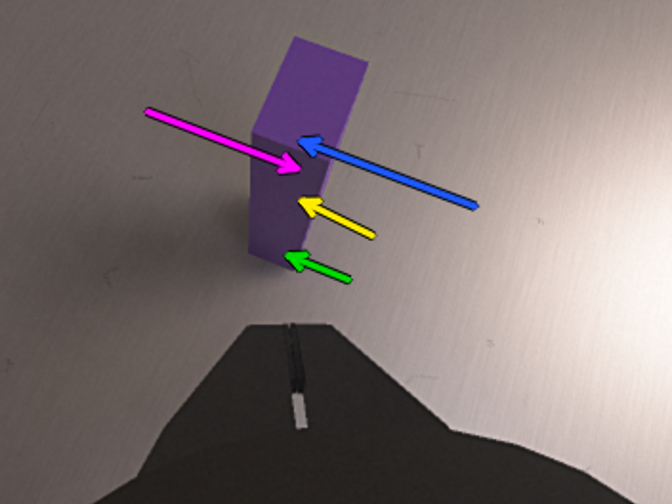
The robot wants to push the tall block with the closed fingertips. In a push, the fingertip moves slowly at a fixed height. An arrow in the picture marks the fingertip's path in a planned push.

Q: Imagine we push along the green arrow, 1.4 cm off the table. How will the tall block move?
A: It slides, and turns clockwise by about 25° (seen from above).
